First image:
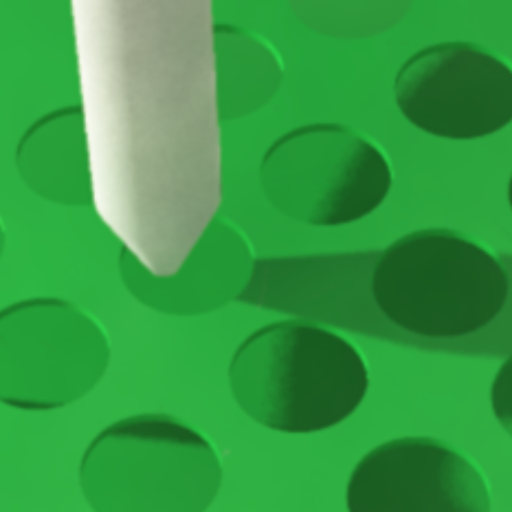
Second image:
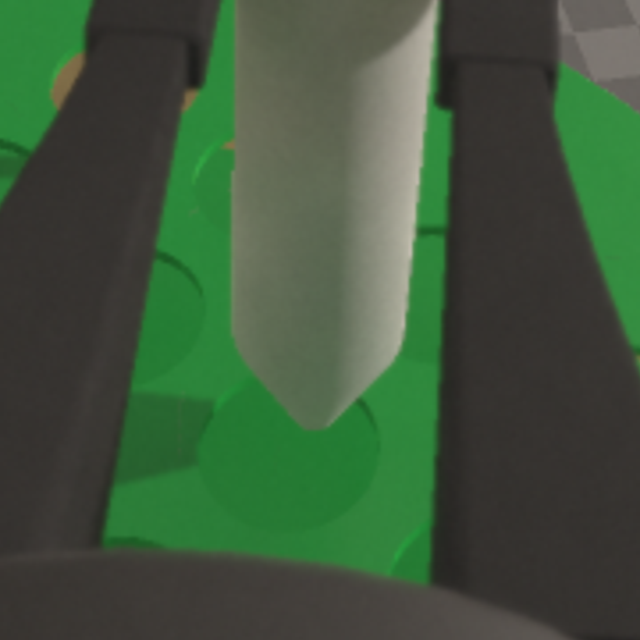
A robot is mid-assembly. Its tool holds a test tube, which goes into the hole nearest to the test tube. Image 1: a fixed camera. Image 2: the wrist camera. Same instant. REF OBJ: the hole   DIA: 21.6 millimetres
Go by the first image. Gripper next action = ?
Shift the test tube 3.5 mm right and 2.0 mm to the far side. Then guide it straight in.
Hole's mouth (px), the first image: (186, 261)
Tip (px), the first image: (164, 264)
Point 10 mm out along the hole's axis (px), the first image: (184, 221)
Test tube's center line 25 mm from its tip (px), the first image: (155, 160)
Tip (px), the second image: (314, 412)
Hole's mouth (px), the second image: (289, 446)
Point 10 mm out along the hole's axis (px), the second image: (290, 394)
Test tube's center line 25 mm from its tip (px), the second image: (321, 279)
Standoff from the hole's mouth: 2.3 mm
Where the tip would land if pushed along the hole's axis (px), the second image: (313, 423)
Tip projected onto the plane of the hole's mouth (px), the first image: (165, 272)

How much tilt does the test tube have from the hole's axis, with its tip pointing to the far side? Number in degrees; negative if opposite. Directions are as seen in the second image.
+1.1
